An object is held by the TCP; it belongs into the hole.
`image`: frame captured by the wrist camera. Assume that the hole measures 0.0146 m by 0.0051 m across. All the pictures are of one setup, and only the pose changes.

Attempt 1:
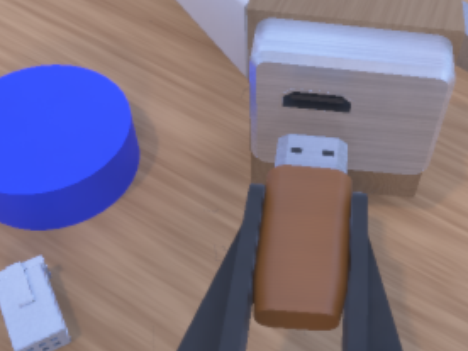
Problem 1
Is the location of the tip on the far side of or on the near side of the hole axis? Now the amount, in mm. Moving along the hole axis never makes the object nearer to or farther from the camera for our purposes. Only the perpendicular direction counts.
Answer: 0.0 mm
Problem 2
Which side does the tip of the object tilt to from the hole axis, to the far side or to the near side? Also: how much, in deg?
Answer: 0°
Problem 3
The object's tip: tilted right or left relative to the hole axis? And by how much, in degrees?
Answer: 0°
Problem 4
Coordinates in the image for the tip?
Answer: (313, 142)
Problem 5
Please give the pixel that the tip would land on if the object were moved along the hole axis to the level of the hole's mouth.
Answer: (316, 101)

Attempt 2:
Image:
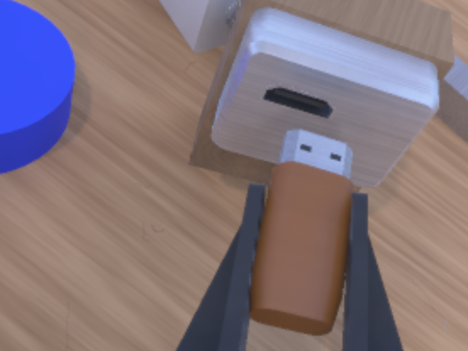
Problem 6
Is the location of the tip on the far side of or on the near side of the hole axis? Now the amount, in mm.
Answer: far side, 0.8 mm
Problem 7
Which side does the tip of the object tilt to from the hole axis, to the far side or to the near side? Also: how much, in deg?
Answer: near side, 2°
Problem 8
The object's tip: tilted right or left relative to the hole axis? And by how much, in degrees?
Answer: right, 3°
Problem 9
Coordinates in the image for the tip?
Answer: (319, 141)
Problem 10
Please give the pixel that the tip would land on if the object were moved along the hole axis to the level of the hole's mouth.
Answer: (323, 106)

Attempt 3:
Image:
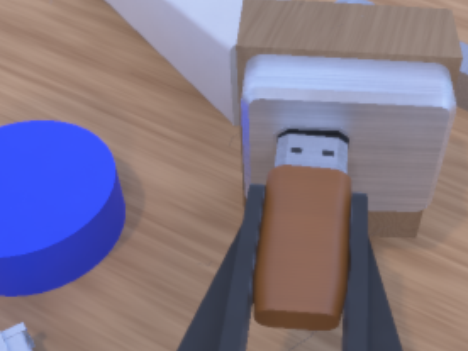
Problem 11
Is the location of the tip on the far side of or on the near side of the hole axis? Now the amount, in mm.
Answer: 0.0 mm
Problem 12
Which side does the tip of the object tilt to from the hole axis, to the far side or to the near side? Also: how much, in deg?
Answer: near side, 5°
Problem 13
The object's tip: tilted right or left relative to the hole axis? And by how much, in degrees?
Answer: right, 3°
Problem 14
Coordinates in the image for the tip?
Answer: (313, 142)
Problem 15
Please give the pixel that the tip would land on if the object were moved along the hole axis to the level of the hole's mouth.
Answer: (313, 138)

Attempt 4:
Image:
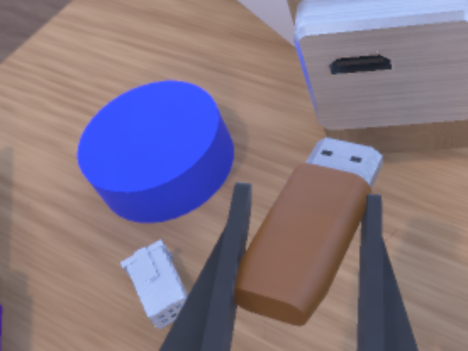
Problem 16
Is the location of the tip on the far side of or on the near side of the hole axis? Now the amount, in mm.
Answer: near side, 4.2 mm
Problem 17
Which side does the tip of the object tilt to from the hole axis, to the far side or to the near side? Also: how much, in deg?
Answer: far side, 4°
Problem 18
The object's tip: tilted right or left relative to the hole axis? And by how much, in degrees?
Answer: right, 19°
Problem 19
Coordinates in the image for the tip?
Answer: (350, 149)
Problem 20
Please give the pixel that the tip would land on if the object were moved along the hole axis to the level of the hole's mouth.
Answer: (354, 50)

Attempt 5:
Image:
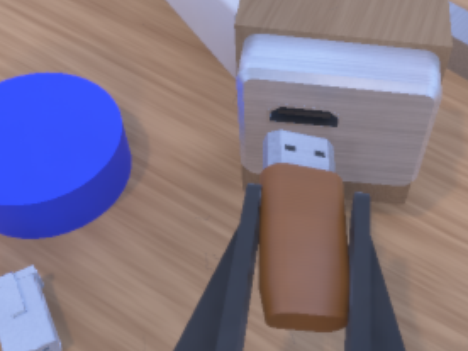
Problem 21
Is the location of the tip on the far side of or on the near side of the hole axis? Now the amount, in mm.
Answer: near side, 3.5 mm
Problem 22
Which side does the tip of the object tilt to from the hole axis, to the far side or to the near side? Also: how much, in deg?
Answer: near side, 1°
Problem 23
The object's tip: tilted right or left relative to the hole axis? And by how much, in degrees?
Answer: left, 7°
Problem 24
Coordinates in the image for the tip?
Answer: (300, 140)
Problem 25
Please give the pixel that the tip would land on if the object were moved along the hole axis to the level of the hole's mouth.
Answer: (303, 105)

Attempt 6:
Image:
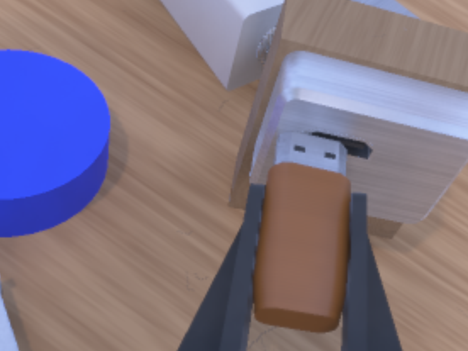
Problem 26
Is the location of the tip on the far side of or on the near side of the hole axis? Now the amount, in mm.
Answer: near side, 0.3 mm
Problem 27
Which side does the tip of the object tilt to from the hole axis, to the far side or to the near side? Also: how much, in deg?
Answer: 0°
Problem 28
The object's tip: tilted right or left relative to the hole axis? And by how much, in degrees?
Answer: 0°
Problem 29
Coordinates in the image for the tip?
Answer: (313, 142)
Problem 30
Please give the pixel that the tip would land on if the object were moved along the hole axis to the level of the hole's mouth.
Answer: (313, 141)
